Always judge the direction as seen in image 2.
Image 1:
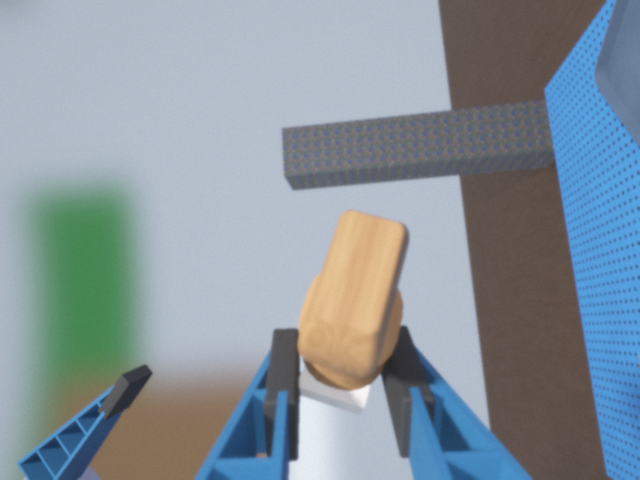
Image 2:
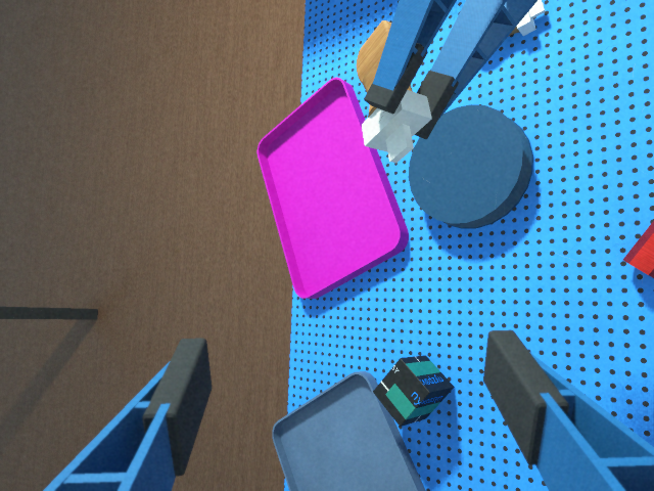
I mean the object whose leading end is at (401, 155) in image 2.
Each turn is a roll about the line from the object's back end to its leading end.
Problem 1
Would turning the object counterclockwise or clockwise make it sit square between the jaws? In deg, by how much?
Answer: 18.9° clockwise
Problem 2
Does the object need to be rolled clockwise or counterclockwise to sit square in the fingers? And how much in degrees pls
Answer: 18.9° clockwise
